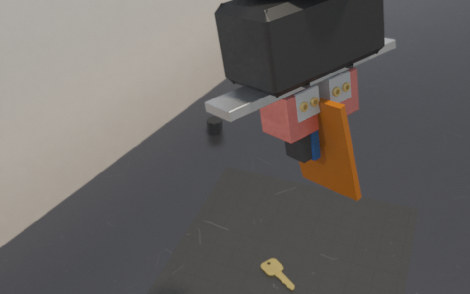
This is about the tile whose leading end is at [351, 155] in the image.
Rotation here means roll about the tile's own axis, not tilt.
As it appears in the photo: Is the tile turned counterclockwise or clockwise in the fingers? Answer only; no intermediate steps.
counterclockwise
